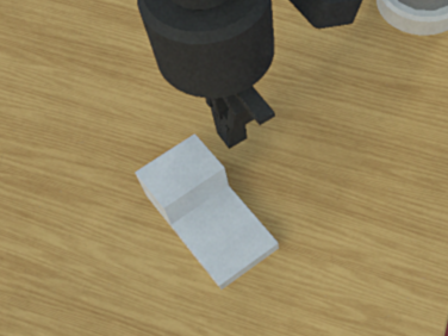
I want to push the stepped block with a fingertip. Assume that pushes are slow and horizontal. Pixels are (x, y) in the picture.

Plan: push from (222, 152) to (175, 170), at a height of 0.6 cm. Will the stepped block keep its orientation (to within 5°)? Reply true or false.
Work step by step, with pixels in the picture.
In the picture, it goes mostly left.
The center of mass is at (196, 198). Projected to the push's height, it's at (198, 204).
The push's line passes above the center of mass.
Pushing left, above the center of mass, turns it counterclockwise.
Answer: false
